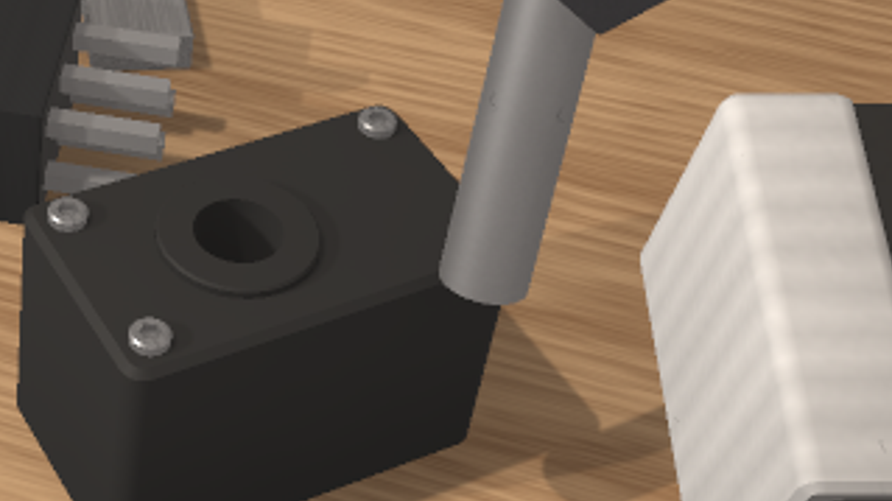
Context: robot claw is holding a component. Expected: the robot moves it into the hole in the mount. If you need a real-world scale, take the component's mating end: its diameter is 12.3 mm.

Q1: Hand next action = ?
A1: Tilt the component's top 14.9° nearer to the camera, pivoting on its lower end. Shift the component 34 mm to the left and 2 mm further from the camera. Then push it straight in.
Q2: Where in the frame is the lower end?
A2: (483, 280)
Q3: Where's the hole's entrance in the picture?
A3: (238, 230)
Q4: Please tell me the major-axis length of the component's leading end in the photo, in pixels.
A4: 91 px
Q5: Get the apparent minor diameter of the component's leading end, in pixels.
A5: 42 px
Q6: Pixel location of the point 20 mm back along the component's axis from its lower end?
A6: (515, 152)
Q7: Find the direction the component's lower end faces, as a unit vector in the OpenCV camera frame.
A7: [-0.12, 0.89, 0.43]
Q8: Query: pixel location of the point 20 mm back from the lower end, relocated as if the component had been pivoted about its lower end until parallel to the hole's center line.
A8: (510, 172)
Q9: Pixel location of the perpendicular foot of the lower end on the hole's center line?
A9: (239, 221)
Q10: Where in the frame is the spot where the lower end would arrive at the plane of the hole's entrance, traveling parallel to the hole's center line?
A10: (481, 289)
